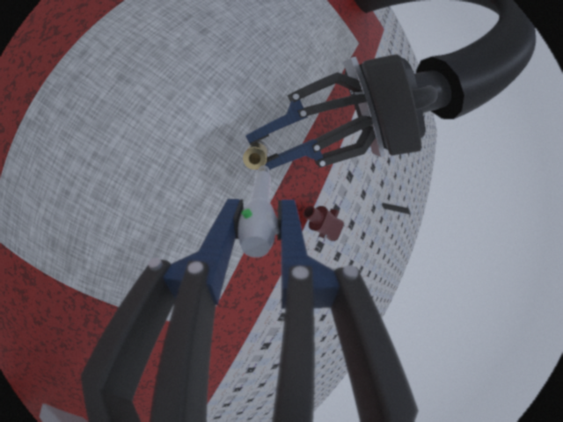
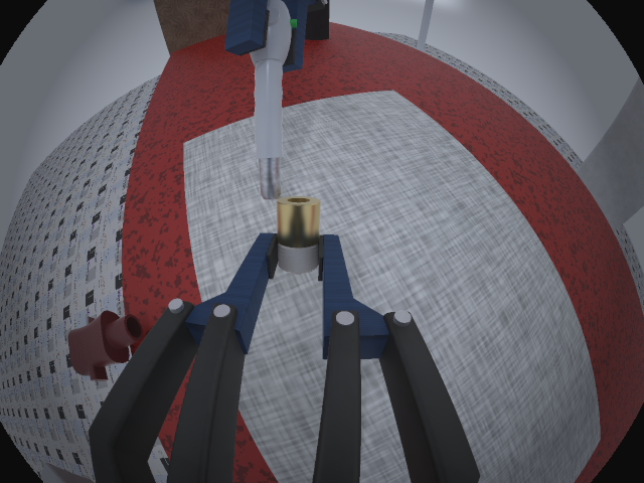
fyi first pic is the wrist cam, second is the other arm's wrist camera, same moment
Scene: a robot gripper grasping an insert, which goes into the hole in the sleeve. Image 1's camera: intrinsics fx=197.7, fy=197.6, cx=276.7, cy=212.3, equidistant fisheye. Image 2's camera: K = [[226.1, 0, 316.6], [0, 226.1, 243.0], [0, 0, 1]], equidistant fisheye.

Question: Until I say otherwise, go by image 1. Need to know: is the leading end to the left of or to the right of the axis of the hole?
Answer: right
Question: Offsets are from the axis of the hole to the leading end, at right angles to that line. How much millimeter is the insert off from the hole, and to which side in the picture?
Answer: 9.3 mm to the right
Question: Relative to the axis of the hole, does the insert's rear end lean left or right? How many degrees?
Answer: right, 2 degrees
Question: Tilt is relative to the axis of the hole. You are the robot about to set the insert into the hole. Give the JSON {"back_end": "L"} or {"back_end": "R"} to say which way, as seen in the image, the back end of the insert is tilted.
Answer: {"back_end": "R"}
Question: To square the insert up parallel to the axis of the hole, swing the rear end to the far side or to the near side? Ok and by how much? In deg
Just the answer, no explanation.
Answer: near side, 1 degree
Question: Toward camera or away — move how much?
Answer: 5.9 mm toward the camera.
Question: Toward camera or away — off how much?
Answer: 5.9 mm away from the camera.
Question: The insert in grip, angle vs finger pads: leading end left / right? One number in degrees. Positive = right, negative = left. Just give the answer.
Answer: -2
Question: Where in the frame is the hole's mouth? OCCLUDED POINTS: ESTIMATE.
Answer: [254, 158]
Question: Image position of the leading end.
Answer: [263, 169]
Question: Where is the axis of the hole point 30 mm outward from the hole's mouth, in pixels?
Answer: [248, 172]
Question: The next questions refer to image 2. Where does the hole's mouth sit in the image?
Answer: [298, 200]
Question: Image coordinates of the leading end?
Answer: [271, 198]
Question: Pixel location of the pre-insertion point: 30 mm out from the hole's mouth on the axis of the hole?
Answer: [300, 125]
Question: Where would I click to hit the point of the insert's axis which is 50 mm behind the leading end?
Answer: [268, 74]
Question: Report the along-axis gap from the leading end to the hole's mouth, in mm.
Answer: 1.2 mm
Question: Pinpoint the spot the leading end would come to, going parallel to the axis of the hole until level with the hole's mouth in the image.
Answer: [271, 201]
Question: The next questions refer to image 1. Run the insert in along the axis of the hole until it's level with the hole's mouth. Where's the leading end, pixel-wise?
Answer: [264, 169]
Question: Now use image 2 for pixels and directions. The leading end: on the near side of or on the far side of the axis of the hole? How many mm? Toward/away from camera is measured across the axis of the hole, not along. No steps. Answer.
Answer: near side, 1.3 mm
